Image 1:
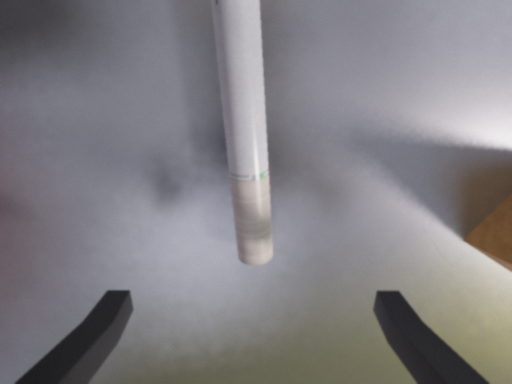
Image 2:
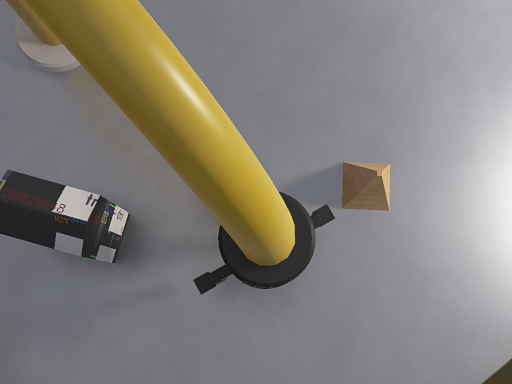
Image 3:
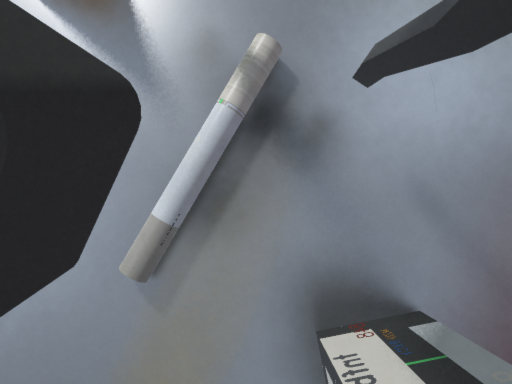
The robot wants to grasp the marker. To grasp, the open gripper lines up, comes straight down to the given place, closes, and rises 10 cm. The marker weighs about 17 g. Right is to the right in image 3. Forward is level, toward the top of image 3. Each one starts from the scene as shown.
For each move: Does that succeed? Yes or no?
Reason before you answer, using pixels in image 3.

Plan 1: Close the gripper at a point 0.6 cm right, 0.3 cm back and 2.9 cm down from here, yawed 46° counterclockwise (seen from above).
Open fingertips: (196, 67) and (365, 32)
Their height above the table: 1.0 cm
Way in: clear.
The fingers overlap it by 0.6 cm from their tips.
They meet a corner or a slope.
That's too steep for friction to hold.
Answer: No

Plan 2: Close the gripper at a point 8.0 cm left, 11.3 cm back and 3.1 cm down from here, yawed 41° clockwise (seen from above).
Open fingertips: (94, 174) and (134, 347)
Their height above the table: 0.8 cm
Way in: clear.
The fingers overlap it by 0.6 cm from their tips.
They meet a corner or a slope.
That's too steep for friction to hold.
Answer: No
